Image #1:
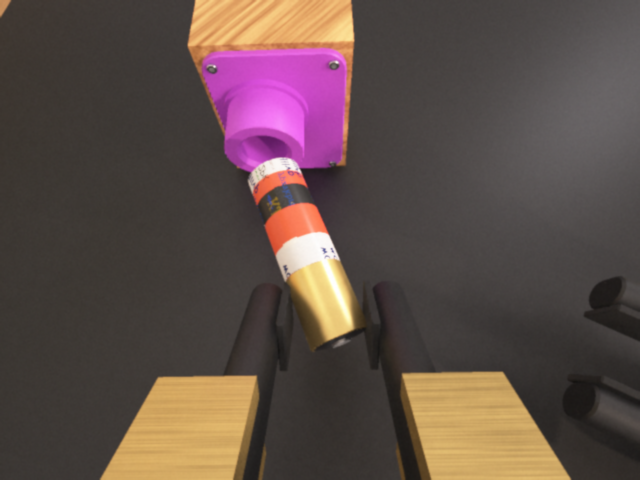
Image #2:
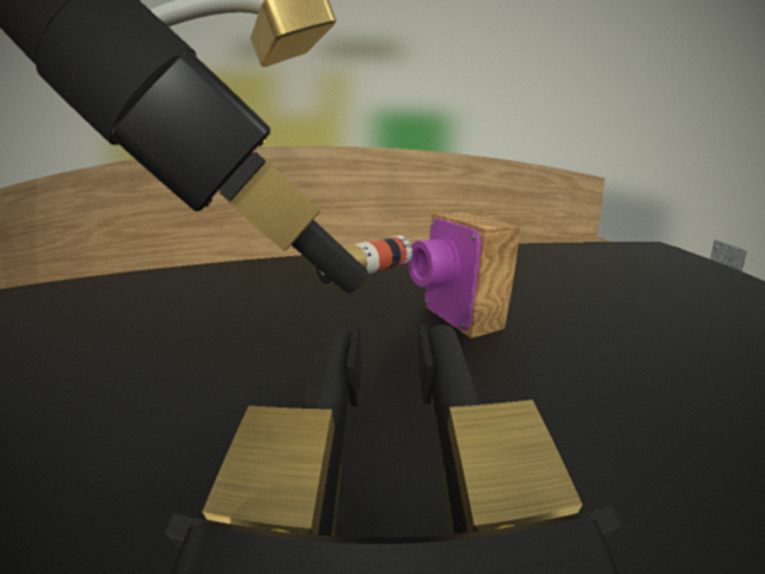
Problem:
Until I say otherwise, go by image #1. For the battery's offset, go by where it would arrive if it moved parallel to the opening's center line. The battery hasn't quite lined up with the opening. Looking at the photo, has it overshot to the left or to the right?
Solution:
It has overshot to the right.

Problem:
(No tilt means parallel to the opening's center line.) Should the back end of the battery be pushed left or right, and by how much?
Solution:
Left, 20°

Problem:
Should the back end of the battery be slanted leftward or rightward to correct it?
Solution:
It should be slanted leftward.

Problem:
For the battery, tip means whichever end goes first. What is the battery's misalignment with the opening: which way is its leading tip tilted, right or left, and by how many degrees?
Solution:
Left, 20 degrees

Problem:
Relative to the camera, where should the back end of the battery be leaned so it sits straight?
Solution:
Away from the camera

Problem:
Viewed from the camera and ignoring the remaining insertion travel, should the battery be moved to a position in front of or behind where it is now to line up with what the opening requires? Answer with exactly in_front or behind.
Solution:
behind

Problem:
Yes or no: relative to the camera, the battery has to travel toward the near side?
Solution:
No

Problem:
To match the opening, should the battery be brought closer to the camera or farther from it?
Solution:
Farther
